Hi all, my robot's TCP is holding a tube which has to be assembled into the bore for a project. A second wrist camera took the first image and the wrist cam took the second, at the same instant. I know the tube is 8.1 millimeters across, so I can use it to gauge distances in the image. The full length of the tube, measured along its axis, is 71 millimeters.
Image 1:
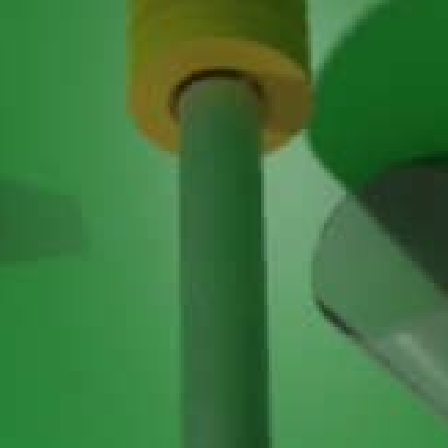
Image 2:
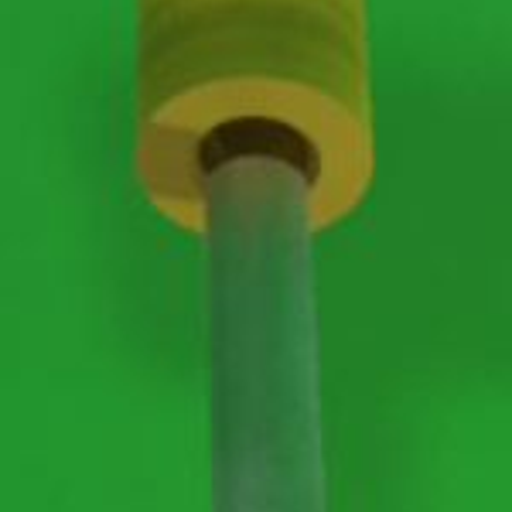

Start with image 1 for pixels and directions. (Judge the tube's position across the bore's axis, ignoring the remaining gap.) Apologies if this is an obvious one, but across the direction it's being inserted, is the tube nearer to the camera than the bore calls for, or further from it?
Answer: nearer
